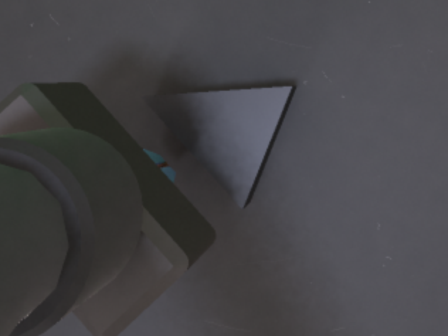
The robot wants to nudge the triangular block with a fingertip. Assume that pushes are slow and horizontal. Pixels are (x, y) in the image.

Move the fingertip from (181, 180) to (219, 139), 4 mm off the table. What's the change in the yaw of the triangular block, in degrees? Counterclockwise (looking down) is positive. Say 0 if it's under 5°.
0
